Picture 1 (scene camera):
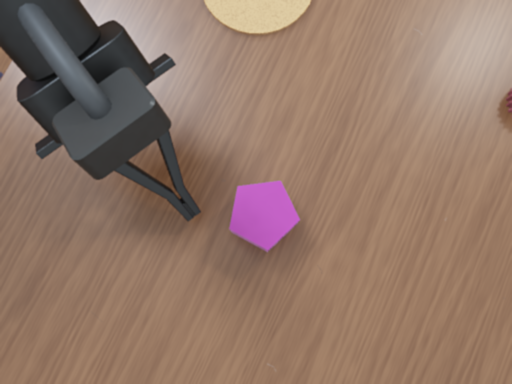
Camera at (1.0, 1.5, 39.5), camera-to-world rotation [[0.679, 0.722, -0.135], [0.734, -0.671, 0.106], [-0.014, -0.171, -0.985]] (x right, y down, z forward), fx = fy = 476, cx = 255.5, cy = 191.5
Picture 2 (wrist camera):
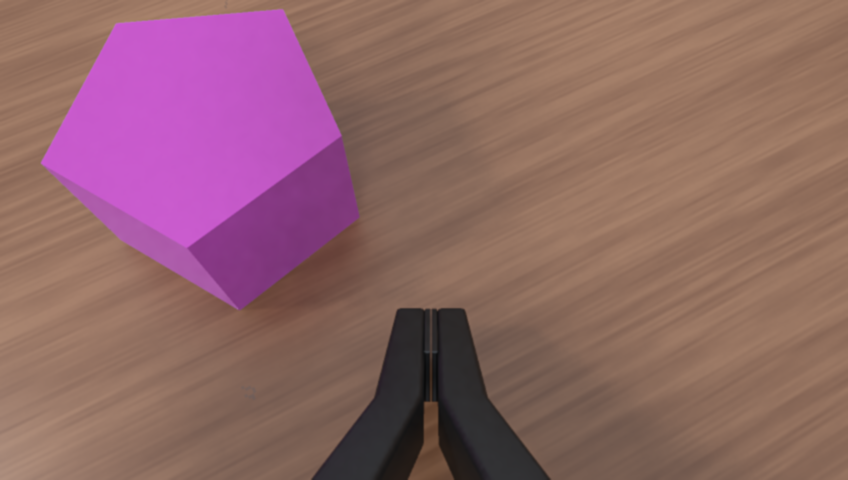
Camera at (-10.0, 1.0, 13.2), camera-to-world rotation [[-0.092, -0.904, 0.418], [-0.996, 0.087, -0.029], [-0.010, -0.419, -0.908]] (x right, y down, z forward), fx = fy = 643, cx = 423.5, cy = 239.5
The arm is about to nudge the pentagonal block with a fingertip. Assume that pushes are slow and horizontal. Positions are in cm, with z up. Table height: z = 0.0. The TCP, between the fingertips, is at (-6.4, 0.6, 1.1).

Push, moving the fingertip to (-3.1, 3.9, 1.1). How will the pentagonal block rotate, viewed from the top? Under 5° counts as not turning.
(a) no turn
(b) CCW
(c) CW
a

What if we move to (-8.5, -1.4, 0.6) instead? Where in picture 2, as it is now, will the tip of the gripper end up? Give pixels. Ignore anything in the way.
(552, 436)

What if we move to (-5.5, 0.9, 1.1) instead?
(413, 289)

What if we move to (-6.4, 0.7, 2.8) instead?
(429, 302)
